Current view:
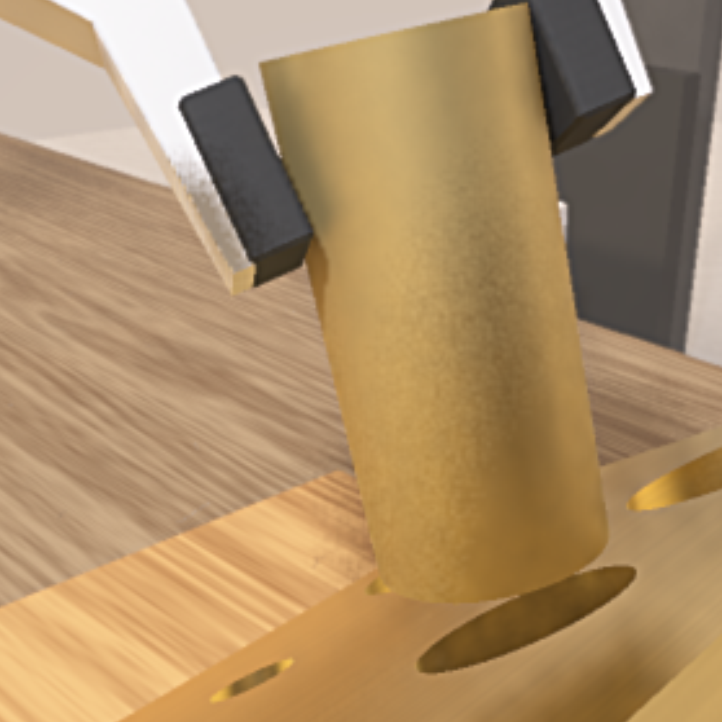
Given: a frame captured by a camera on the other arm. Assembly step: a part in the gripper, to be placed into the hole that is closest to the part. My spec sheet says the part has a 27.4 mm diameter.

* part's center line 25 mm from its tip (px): (452, 343)
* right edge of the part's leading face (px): (605, 522)
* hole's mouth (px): (524, 617)
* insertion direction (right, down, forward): [0.42, 0.90, 0.10]
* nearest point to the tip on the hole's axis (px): (492, 547)
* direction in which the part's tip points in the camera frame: [0.20, 0.91, 0.37]

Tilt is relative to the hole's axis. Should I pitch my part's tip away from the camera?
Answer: No.

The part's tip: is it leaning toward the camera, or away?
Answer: away

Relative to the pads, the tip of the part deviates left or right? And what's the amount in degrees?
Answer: 9° left
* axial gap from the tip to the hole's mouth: 9 mm
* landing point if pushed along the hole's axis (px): (525, 619)

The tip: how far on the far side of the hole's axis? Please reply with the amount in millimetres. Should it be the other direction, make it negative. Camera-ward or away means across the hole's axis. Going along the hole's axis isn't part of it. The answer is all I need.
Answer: -1

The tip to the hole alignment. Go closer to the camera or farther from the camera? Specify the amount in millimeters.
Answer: 1 mm farther
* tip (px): (492, 548)
